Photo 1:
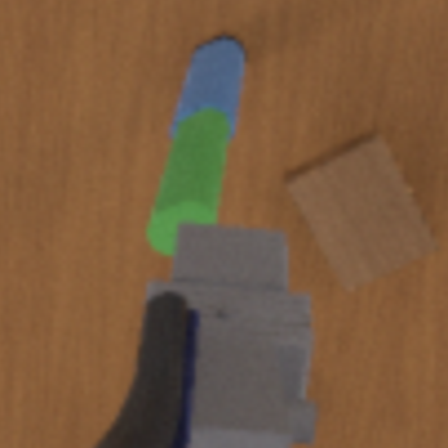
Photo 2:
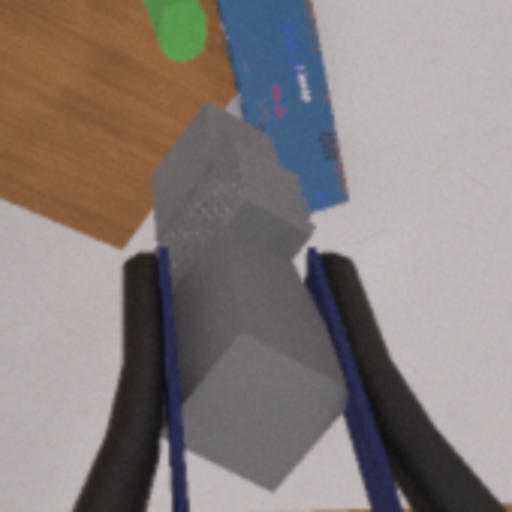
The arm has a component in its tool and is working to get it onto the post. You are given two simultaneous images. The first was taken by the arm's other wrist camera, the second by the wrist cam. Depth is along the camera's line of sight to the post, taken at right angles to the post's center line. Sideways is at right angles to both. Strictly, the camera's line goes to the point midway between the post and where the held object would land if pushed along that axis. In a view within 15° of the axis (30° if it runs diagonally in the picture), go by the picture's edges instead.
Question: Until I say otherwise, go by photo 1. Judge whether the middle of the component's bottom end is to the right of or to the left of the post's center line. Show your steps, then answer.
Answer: Leading end at (228, 262), post at (181, 228)
Gap along the axis ≈ 25.0 mm
Pushed straight on, it lands at (235, 206)
Its miss has a component of 49.5 px to the right
Scale that way ≈ 5.4 px/mm
Offset = 49.5 / 5.4 = 9.2 mm
Answer: right

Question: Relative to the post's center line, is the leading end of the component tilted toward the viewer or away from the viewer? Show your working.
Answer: If it were straight, the component would be seen about 24° from end-on
It's seen about 33° from end-on
Its tail end leans 33 - 24 = 9° away from the viewer, so its leading end points toward the viewer
Answer: toward

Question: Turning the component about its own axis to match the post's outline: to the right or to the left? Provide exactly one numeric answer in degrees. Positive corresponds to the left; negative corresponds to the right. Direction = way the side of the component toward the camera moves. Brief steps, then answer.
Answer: Across its leading end, its midline runs from (174, 257) to (282, 267)
Matched to the post, that would run from (180, 282) to (277, 241)
So it's rolled about 32° to the right
Answer: +32

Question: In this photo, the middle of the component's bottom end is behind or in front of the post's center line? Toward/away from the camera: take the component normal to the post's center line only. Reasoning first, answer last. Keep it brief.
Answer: Photo 1: leading end at (228, 262), post at (181, 228)
Photo 2: leading end at (211, 157), post at (183, 31)
Let g be the gap along the axis, d the offset away from photo 1's camera, and s the offset to the right in photo 1
s ≈ 9.2 mm
In photo 1 it looks 3.6 mm out along the axis: 0.39 g + 0.92 d - 0.05 s = 3.6
In photo 2 it looks 21.3 mm out along the axis: 0.51 g - 0.74 d + 0.44 s = 21.3
Solving: g = 24.9 mm, d = -6.1 mm
Answer: in front

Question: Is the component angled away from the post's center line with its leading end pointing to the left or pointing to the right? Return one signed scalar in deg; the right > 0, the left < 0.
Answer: -3

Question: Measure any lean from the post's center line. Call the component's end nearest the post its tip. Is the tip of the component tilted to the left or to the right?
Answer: The tip is tilted to the left.

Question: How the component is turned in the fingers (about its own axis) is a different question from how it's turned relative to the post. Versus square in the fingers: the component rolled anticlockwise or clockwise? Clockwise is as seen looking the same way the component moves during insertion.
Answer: clockwise
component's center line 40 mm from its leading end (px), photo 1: (221, 423)
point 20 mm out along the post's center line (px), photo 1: (171, 274)
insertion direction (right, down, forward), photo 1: [0.02, -0.28, 0.96]
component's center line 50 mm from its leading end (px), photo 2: (256, 409)
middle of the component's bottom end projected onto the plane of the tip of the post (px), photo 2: (180, 81)
